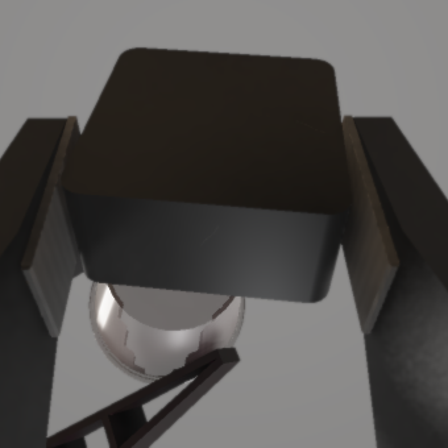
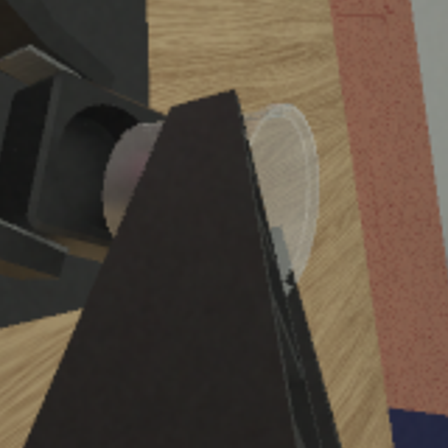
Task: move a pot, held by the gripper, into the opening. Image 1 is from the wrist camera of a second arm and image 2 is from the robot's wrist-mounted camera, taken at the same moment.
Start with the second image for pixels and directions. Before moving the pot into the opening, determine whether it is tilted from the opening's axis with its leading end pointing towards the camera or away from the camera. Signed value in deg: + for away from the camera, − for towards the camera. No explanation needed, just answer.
-12
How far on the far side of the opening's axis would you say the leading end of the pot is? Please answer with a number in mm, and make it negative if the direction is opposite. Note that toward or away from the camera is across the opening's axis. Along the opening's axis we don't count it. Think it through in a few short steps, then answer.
The second image: leading end at (144, 187), opening at (111, 165)
The first image: leading end at (175, 256), opening at (213, 206)
Let g be the gap along the axis, d the offset away from the second image's camera, and s the offset downward in the second image
s ≈ 6.9 mm
In the second image it looks 6.4 mm out along the axis: 0.62 g + 0.79 d - 0.03 s = 6.4
In the first image it looks 10.6 mm out along the axis: 0.67 g - 0.63 d - 0.39 s = 10.6
Solving: g = 15.9 mm, d = -4.1 mm
=> -4.1
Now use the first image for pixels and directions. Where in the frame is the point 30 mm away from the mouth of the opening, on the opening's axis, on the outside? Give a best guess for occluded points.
(212, 294)
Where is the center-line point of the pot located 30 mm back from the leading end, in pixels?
(169, 294)
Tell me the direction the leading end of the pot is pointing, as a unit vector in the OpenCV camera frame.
[0.13, -0.55, -0.83]
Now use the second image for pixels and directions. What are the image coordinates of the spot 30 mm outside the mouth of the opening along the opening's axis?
(190, 146)
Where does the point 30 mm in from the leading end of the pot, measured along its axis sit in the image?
(257, 200)
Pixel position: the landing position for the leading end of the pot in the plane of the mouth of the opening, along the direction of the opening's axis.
(104, 195)
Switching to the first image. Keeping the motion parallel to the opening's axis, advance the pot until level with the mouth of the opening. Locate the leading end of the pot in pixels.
(172, 205)
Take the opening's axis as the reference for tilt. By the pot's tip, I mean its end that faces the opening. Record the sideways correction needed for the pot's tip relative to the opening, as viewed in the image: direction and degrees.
Left, 5°
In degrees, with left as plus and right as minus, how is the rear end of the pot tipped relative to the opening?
+5°
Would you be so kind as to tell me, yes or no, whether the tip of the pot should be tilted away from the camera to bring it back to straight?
Yes
